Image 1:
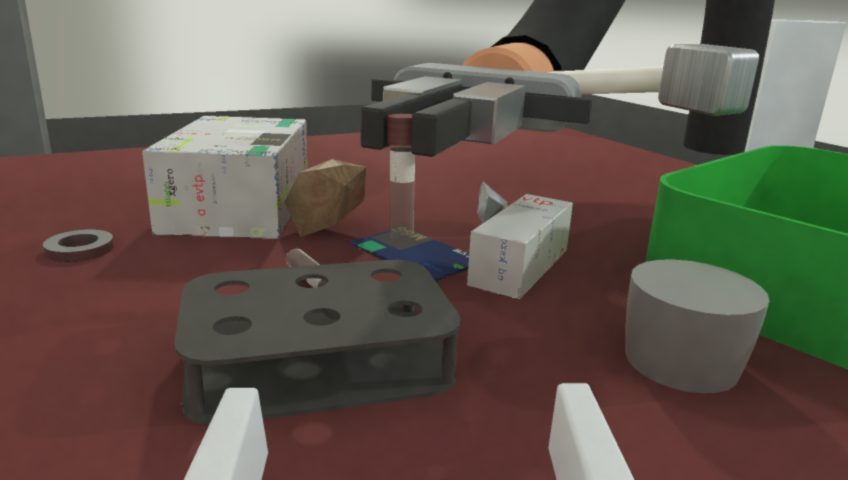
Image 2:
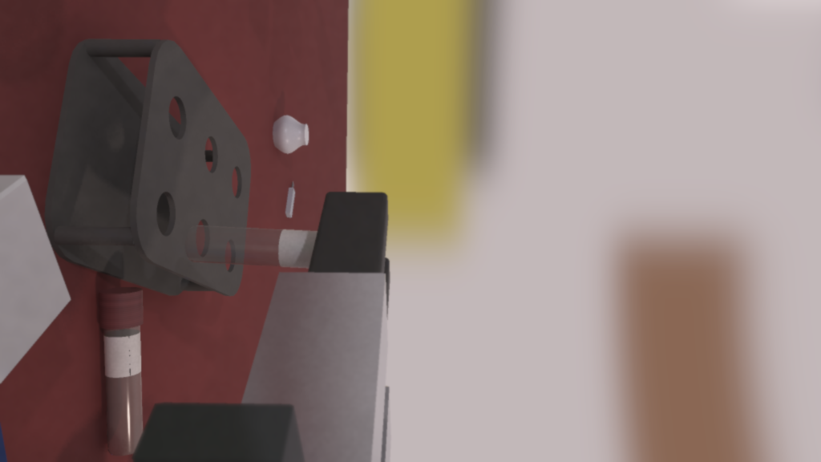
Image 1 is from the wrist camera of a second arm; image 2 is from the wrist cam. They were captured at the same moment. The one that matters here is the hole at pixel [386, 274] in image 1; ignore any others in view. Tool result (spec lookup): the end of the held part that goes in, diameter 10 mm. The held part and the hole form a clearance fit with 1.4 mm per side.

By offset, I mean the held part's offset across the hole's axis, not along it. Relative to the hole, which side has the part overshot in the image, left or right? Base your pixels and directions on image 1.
Right

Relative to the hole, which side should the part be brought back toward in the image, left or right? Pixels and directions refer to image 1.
Left

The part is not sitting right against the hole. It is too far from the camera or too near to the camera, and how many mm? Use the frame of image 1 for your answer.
Too far from the camera, by 13 mm.

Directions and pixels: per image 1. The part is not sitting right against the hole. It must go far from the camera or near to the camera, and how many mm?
Near to the camera, by 13 mm.

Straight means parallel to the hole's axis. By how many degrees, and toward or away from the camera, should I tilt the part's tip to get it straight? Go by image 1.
2 degrees, away from the camera.
